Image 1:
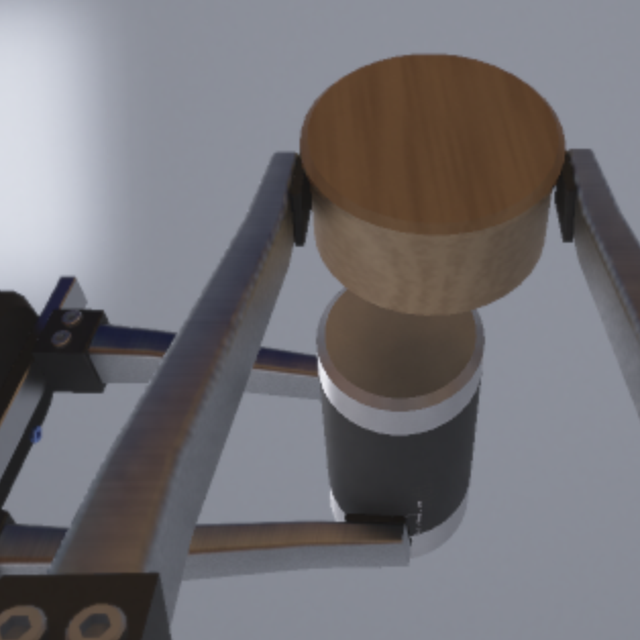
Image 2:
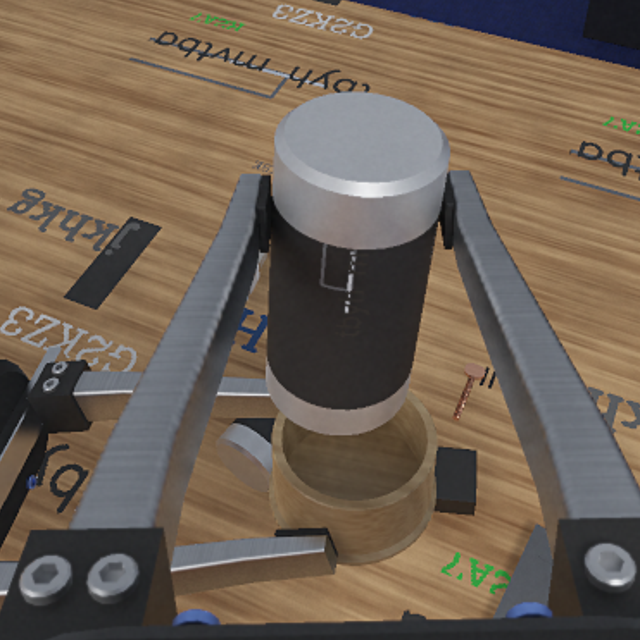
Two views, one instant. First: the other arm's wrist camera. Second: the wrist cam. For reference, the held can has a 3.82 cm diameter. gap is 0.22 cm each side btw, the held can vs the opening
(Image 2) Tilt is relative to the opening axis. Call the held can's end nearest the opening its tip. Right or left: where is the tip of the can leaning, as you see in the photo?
left
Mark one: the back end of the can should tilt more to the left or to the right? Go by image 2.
left
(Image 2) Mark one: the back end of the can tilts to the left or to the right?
right
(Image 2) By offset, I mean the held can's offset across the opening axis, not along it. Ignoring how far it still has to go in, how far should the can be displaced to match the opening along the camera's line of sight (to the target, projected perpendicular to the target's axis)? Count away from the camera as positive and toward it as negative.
+5.3 mm
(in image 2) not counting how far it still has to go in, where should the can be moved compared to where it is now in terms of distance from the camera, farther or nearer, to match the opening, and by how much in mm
farther, 5.3 mm
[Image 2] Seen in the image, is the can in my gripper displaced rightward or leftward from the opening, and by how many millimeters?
Leftward, 5.4 mm
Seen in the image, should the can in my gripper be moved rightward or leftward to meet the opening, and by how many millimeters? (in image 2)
Rightward, 5.4 mm
